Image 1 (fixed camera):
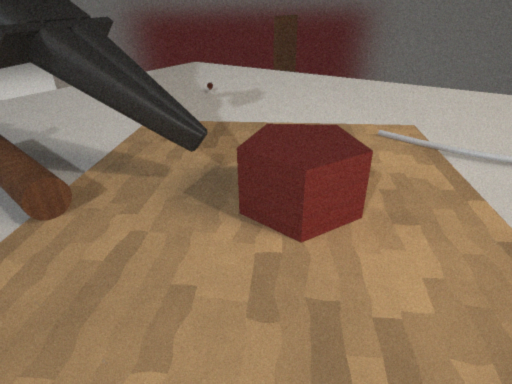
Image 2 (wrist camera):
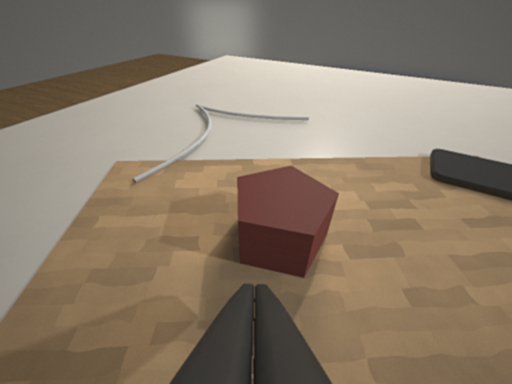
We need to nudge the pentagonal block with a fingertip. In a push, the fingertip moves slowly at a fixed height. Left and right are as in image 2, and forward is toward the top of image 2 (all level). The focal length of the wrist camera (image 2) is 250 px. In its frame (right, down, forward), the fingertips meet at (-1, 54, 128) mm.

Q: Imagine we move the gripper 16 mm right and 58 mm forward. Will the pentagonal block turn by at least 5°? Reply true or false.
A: false

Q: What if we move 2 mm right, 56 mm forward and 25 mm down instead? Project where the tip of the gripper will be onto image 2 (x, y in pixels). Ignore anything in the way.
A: (257, 243)

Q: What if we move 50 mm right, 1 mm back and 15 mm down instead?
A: (344, 313)

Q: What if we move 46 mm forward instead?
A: (254, 230)

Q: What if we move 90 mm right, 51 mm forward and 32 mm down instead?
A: (372, 255)
